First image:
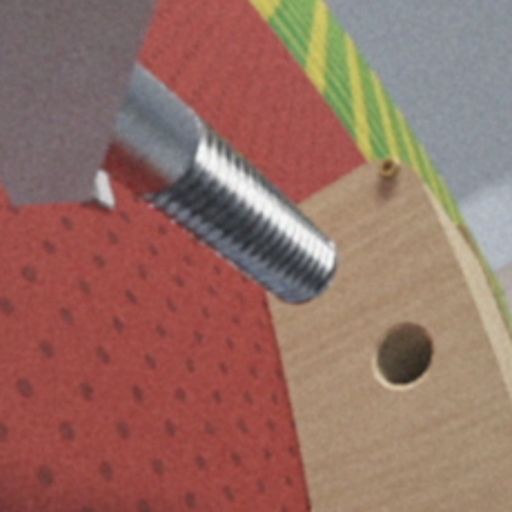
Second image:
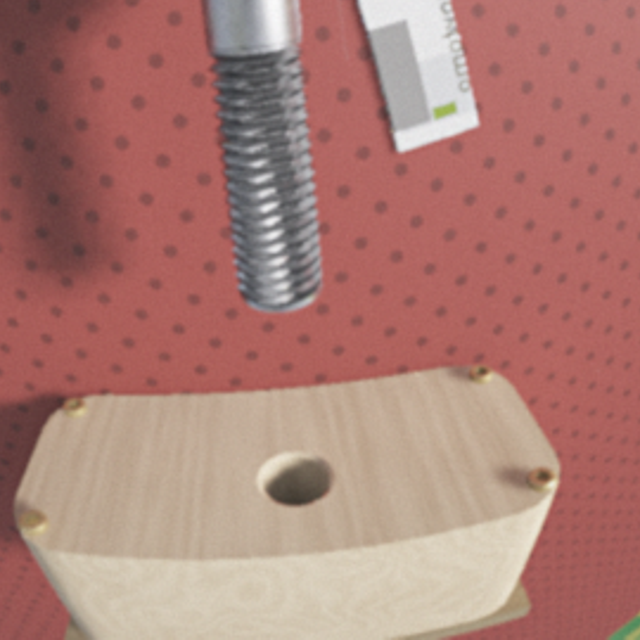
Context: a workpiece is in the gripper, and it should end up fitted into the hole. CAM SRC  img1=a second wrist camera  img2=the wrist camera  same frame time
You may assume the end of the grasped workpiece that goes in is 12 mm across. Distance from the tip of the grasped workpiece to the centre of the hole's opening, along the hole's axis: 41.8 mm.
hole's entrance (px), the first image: (402, 355)
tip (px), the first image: (303, 269)
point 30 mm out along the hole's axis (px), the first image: (335, 297)
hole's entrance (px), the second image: (296, 478)
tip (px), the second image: (280, 290)
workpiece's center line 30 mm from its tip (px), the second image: (258, 80)
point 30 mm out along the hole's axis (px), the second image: (288, 353)
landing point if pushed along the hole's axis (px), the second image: (292, 480)
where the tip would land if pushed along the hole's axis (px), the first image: (405, 356)

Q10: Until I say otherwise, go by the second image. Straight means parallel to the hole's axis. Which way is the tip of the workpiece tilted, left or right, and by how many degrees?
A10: Right, 2 degrees

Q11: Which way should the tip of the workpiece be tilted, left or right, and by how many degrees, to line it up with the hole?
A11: Left, 2 degrees

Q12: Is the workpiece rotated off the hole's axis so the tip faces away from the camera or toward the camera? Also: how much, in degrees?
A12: away, 2°

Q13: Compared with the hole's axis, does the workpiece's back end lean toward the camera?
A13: yes

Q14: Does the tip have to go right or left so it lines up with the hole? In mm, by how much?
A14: right, 0.6 mm
